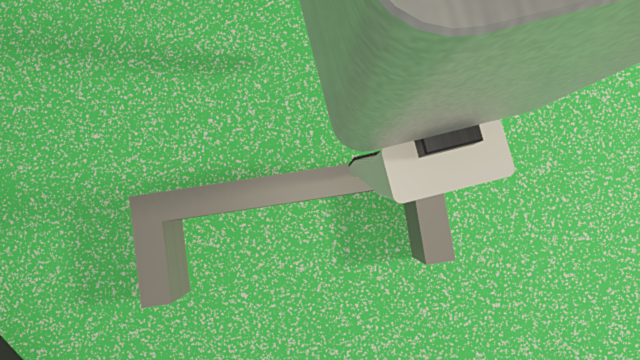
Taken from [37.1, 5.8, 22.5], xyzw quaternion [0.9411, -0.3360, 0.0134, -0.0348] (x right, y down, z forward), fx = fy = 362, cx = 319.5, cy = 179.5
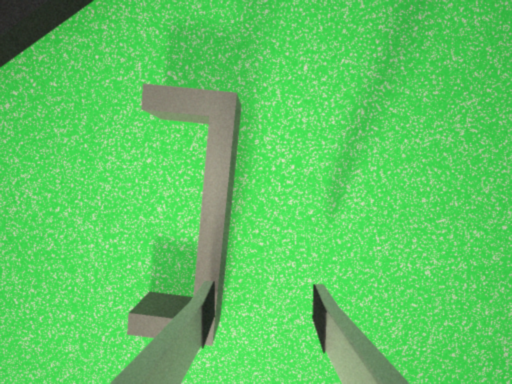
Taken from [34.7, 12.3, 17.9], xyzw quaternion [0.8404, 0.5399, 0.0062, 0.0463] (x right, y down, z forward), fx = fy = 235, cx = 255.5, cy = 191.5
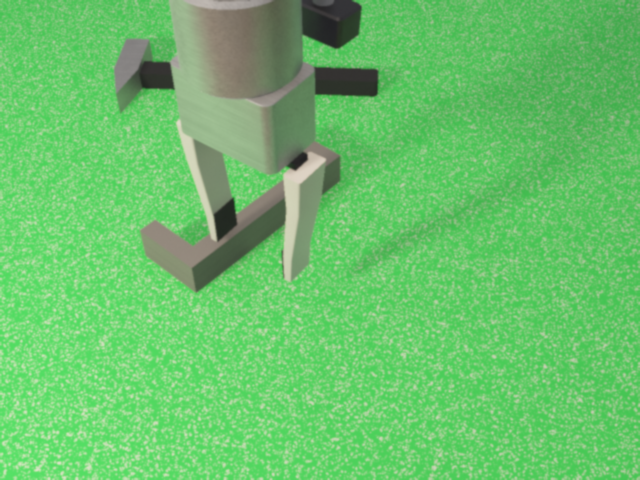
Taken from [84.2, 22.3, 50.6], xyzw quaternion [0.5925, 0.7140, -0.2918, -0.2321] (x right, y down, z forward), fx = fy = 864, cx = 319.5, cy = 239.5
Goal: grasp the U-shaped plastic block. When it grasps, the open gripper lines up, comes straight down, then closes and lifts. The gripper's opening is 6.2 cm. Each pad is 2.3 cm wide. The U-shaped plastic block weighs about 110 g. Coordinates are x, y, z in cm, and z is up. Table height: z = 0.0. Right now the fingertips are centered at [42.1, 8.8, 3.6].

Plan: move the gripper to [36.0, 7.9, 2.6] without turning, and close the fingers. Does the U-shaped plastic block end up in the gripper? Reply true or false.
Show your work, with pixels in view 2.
Open fingertips: [167, 216] and [259, 217]
Their height above the table: 2.6 cm
Way in: clear.
The fingers overlap it by 0.4 cm from their tips.
Width at the pads: 1.7 cm
Once gripped, the pads press on it head-on.
Weight: about 110 g
Center of mass: [202, 217], 1.0 cm horizontally from the middle of where it's gripped
The pads can hold that.
Answer: true
